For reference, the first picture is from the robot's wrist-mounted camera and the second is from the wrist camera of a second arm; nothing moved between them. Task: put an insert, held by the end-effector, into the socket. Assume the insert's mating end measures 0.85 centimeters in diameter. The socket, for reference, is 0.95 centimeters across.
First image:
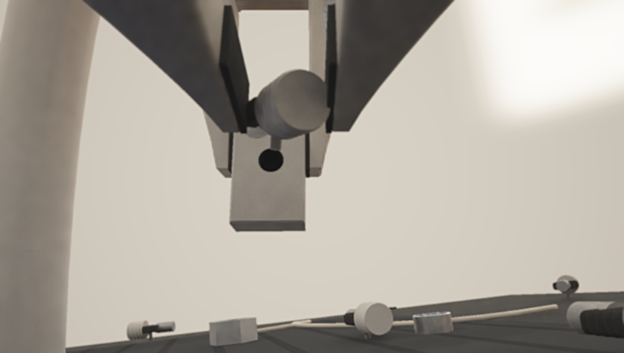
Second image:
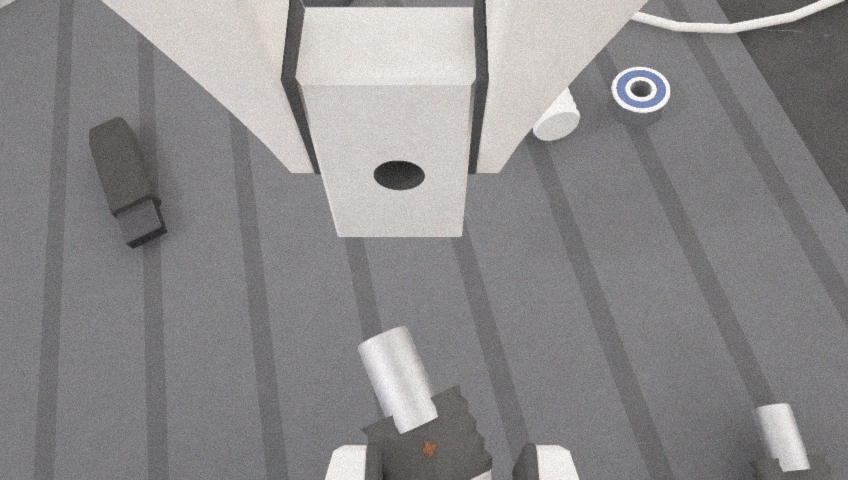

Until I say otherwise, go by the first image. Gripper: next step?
Swing the insert's rear end 19 degrees to the left and 21 degrees away from the viewer, pivoting on its leading end. Shift the insert 2 mm to the right. Then push it straight in.
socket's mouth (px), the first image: [271, 160]
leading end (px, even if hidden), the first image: [255, 125]
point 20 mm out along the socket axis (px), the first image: [265, 138]
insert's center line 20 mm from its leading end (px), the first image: [276, 113]
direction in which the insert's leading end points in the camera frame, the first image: [-0.41, 0.04, 0.91]
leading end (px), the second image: [381, 336]
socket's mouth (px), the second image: [399, 175]
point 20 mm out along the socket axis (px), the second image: [396, 273]
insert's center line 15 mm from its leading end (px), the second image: [419, 426]
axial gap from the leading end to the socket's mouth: 31 mm
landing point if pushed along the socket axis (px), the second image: [388, 176]
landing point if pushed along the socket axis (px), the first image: [265, 160]

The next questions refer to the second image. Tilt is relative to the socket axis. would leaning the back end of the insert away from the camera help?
no

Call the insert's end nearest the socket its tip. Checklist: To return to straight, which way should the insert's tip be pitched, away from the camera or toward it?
The tip should be pitched 14° away from the camera.
